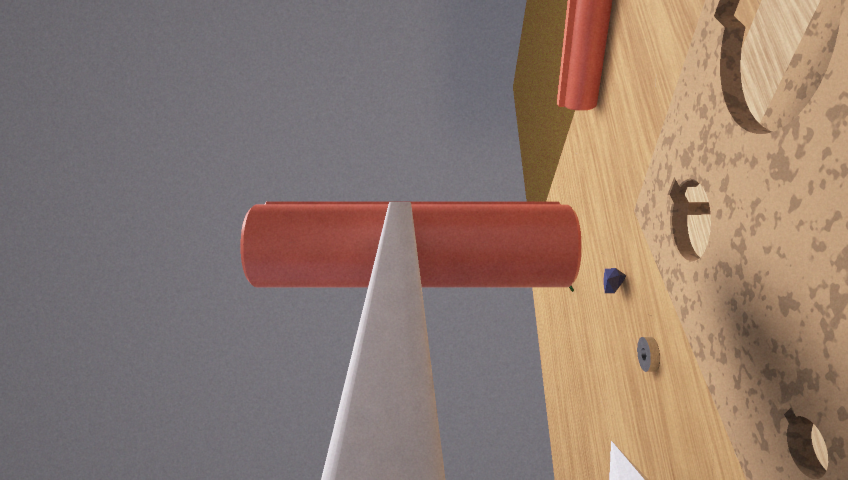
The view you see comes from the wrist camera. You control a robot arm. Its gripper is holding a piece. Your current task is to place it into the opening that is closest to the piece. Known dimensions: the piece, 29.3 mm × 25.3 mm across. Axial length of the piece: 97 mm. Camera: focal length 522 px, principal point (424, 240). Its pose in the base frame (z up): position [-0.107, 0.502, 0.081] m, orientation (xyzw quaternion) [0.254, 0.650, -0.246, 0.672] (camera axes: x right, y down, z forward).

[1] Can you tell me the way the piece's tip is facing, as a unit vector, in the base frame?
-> [0.03, 0.00, -1.00]
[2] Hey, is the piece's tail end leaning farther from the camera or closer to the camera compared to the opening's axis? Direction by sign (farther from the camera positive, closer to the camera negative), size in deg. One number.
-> -1
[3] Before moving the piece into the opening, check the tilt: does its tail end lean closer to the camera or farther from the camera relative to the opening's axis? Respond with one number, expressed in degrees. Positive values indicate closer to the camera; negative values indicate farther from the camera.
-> 1
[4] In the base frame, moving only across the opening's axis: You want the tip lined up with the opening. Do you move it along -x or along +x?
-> +x
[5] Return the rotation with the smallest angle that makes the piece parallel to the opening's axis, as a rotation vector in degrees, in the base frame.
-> [0, 2, 0]
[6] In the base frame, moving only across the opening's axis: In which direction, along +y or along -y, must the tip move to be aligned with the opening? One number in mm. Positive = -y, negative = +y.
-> 9.9
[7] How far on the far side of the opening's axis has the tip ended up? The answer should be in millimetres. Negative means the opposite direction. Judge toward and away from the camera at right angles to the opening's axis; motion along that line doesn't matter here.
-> -7.0
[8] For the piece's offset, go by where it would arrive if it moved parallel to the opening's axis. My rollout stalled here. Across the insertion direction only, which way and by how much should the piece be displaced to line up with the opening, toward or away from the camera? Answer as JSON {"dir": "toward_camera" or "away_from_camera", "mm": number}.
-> {"dir": "away_from_camera", "mm": 7.0}
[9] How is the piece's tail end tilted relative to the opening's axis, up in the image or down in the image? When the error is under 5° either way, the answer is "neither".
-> neither
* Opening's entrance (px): (688, 220)
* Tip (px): (570, 245)
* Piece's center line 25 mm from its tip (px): (488, 245)
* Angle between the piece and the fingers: 90°
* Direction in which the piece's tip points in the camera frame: [1.00, 0.00, 0.00]
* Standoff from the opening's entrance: 39.3 mm
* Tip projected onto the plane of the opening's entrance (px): (700, 243)
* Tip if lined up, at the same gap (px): (564, 223)
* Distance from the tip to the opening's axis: 9.9 mm
